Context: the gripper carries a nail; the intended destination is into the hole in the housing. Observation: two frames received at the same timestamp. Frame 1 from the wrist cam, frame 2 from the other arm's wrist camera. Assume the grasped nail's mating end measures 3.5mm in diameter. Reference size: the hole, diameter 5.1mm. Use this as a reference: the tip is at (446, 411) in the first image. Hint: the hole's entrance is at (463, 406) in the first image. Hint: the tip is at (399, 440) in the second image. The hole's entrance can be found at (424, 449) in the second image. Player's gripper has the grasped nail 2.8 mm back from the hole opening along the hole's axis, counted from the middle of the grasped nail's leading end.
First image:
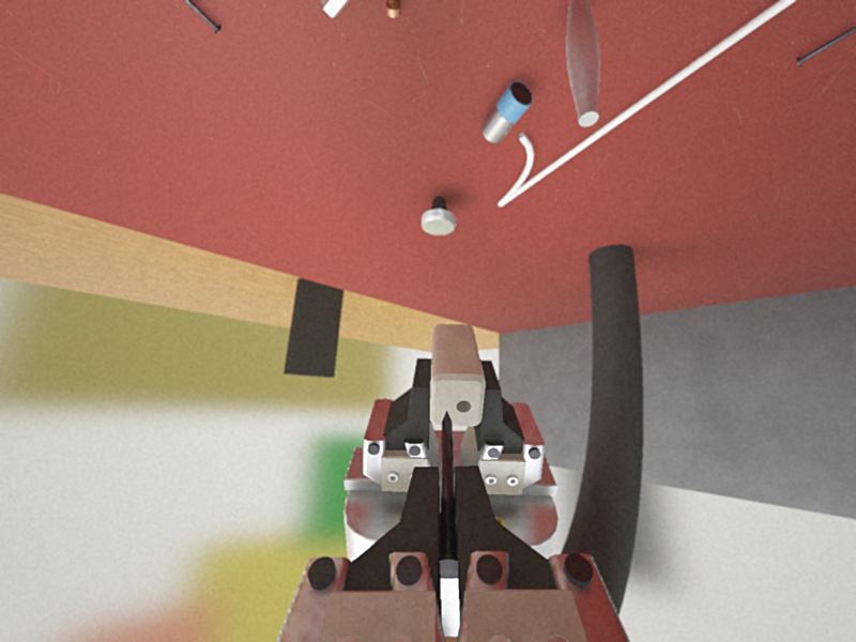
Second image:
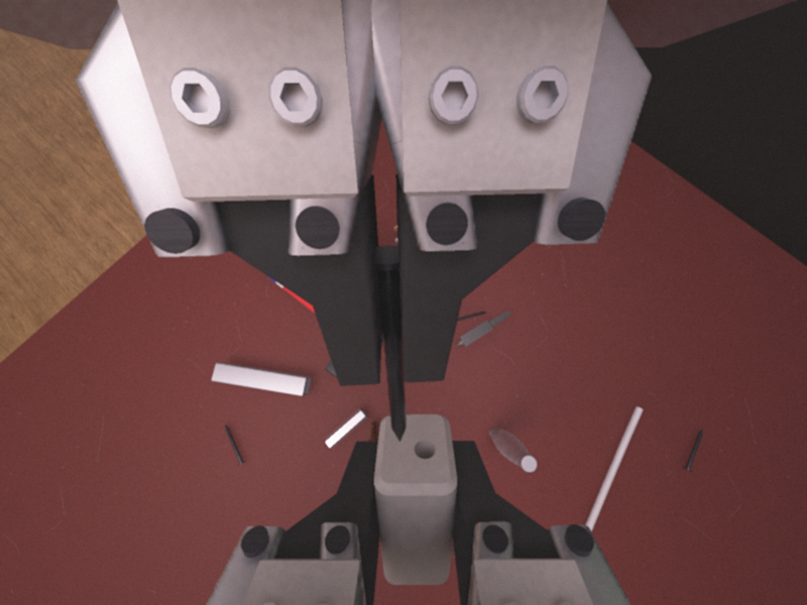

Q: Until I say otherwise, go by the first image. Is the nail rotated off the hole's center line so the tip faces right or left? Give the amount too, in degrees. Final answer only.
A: 1.2° right
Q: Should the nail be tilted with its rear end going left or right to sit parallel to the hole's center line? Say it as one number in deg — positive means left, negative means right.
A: -1.2
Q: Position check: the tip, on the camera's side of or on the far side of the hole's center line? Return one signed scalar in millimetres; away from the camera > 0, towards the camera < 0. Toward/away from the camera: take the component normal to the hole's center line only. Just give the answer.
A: -0.8
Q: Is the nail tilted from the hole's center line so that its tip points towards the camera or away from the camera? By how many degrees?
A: 3.7° towards
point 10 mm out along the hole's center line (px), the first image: (465, 427)
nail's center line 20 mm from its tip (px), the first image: (447, 461)
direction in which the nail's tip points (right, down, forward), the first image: [0.02, -0.46, 0.89]
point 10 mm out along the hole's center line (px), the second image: (425, 418)
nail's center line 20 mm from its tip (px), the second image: (395, 377)
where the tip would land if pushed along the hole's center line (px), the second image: (400, 448)
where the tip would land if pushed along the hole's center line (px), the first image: (446, 405)
